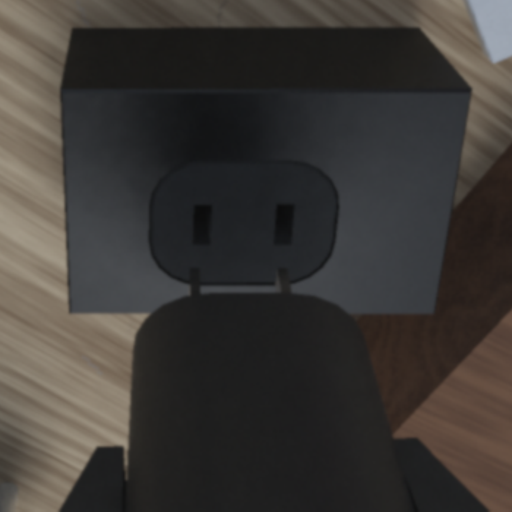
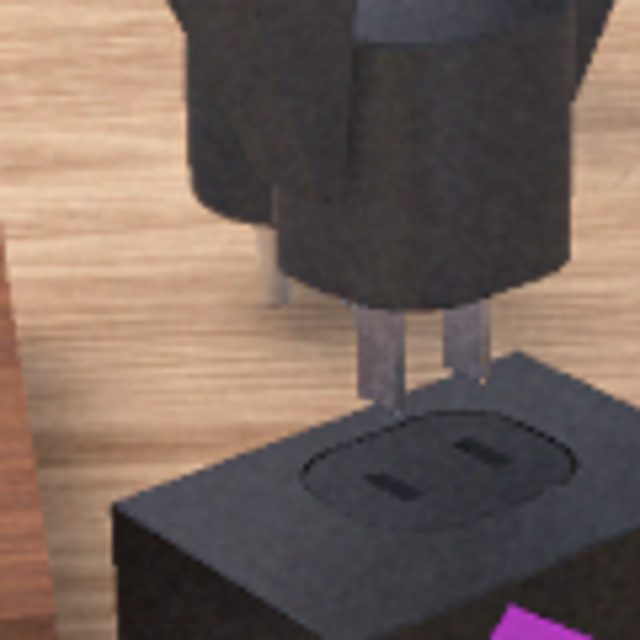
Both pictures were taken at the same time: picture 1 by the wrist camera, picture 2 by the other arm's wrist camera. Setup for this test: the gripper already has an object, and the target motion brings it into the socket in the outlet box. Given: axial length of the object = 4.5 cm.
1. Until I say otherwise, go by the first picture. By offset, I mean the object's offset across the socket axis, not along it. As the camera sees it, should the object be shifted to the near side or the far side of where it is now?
the near side

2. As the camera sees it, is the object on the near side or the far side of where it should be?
the far side

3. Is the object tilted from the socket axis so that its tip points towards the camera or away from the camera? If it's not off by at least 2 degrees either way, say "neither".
Towards

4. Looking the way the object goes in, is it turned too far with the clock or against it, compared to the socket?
Against it

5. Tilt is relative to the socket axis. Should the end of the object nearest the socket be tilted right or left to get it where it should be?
left

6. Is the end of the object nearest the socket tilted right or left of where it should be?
right
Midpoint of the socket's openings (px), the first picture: (243, 225)
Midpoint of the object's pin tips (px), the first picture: (237, 282)
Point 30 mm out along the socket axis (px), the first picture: (275, 385)
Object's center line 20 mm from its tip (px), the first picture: (250, 402)
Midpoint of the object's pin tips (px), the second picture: (424, 390)
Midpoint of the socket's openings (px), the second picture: (438, 469)
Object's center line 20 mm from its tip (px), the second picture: (422, 220)
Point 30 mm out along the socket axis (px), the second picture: (438, 221)
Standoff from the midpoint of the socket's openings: 8 mm
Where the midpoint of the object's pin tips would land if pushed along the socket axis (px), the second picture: (425, 451)
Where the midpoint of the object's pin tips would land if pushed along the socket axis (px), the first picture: (231, 247)
